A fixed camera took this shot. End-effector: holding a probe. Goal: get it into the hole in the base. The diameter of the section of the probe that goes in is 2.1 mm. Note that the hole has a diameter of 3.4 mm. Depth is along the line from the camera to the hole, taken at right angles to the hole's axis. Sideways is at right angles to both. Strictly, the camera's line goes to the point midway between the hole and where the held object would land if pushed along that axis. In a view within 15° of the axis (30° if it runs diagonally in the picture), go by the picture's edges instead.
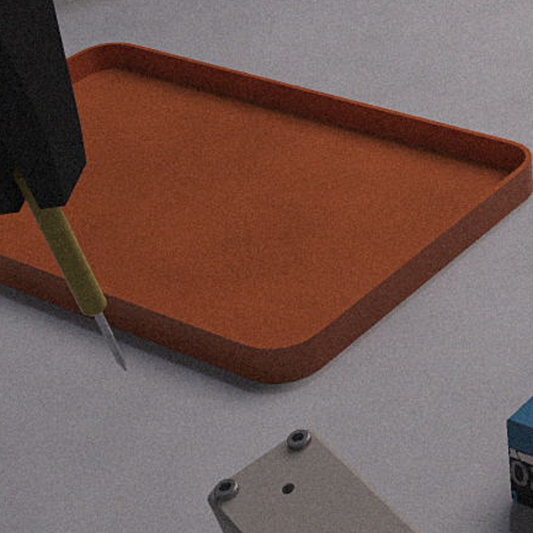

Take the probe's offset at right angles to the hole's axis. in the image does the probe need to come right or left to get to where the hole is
right
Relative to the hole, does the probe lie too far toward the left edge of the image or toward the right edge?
It lies too far toward the left edge.
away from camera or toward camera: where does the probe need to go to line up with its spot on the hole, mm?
toward camera, 13.5 mm
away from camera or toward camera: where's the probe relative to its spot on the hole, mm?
away from camera, 13.5 mm
